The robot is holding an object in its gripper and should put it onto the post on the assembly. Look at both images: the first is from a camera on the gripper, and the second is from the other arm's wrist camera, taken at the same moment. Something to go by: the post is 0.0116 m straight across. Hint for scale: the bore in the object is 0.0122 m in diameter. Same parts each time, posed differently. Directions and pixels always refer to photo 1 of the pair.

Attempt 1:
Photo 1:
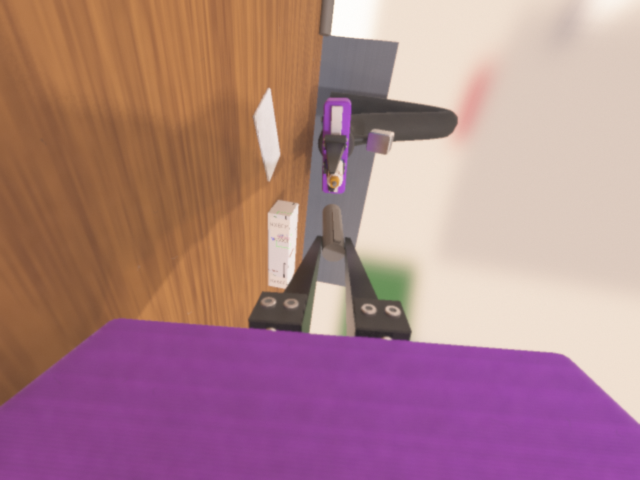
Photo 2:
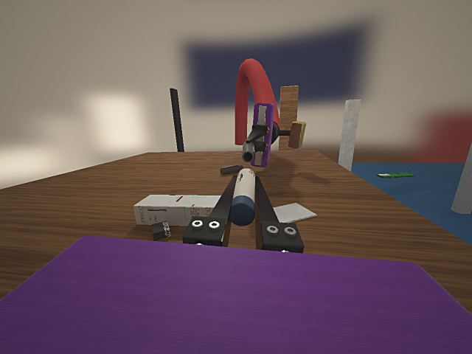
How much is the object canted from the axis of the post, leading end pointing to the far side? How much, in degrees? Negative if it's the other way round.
-2.6

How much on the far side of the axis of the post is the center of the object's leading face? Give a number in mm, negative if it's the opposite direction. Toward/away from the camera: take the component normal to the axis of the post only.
1.5

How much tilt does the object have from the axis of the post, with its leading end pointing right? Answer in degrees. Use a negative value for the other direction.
-4.1

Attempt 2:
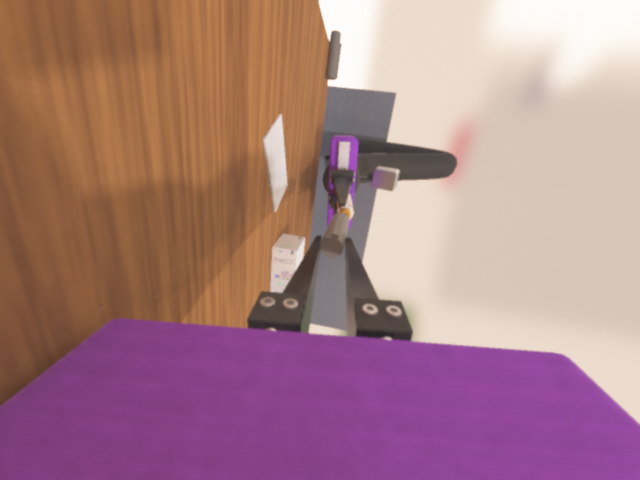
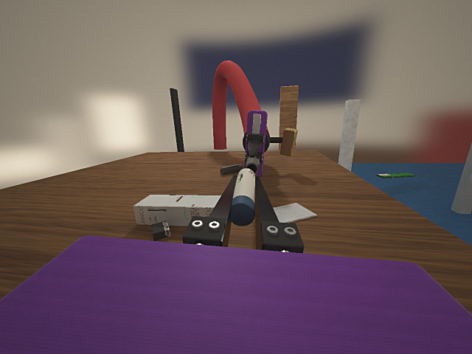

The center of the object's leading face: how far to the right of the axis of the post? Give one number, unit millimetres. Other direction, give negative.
-4.8

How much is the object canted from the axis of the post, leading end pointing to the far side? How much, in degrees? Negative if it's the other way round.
0.7

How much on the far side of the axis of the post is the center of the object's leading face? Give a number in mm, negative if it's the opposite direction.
-5.4

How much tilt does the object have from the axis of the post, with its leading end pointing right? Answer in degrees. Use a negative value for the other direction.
6.1

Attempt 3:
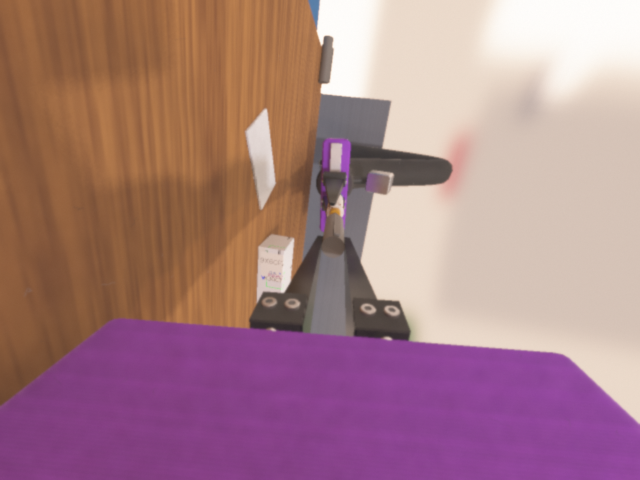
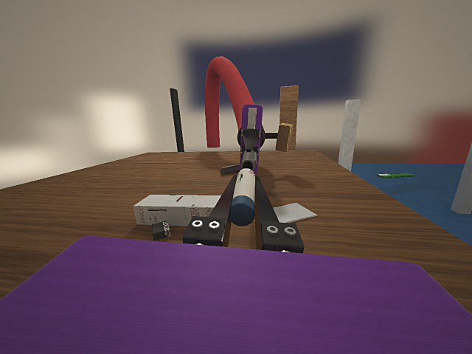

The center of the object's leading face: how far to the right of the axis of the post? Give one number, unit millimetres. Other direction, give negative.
0.0

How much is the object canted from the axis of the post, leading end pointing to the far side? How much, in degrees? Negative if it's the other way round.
0.0

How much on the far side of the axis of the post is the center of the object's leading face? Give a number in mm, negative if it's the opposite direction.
0.0

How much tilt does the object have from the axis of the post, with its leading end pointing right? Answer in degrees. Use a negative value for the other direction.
0.0

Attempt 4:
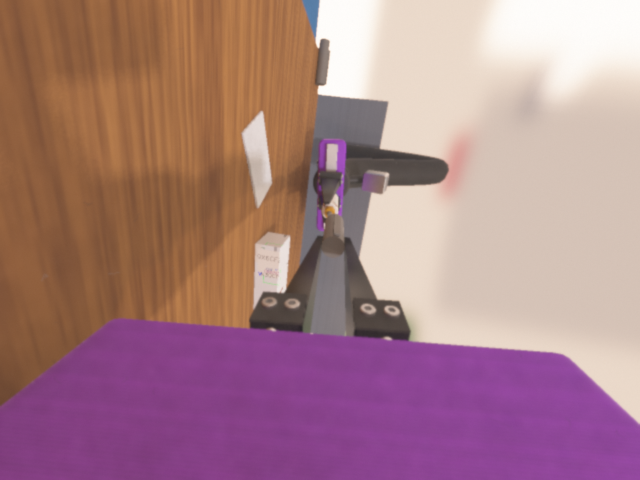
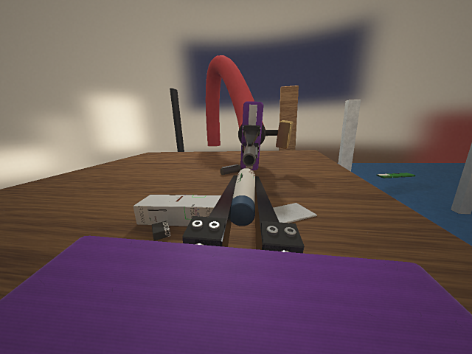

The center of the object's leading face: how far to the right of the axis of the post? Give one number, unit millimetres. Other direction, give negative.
5.6

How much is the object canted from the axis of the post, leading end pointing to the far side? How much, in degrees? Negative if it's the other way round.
0.0

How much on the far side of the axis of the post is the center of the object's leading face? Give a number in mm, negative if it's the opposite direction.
-1.2

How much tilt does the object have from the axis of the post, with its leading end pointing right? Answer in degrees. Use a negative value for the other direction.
0.0

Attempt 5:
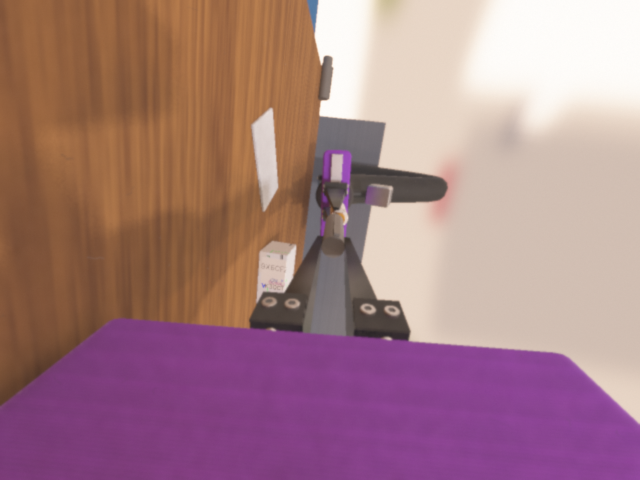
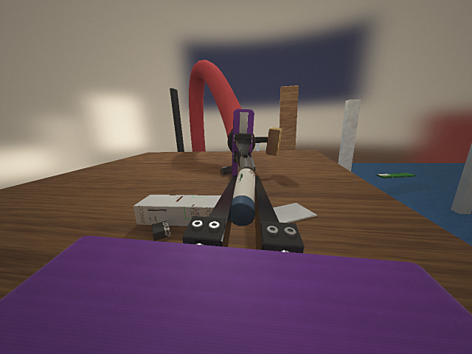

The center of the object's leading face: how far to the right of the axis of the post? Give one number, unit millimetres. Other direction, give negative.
-4.7

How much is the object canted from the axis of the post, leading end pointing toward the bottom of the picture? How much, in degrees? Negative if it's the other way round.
-5.4

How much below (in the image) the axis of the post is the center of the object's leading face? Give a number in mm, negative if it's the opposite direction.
-0.6

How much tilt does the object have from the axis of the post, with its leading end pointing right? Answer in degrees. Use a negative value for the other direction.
1.4

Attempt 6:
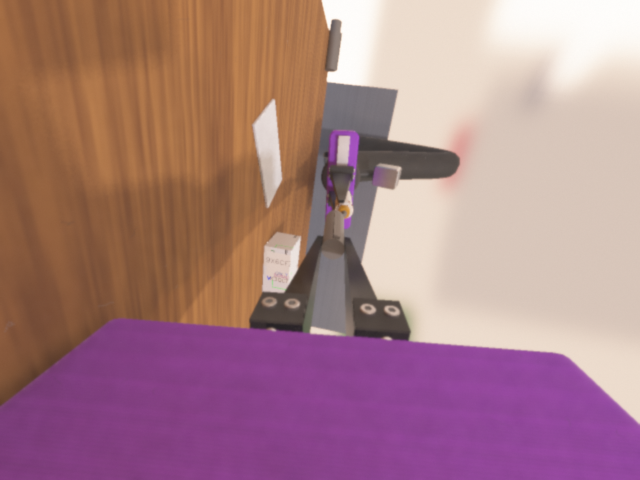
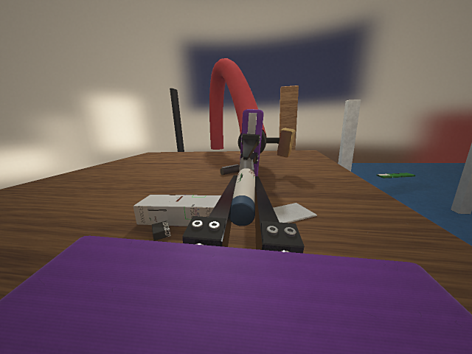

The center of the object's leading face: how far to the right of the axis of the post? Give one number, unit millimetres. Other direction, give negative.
-8.5

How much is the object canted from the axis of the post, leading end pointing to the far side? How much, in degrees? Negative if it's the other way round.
-2.9

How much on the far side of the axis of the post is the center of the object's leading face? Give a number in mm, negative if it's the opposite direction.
0.7

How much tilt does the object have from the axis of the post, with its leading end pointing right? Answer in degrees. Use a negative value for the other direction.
0.2
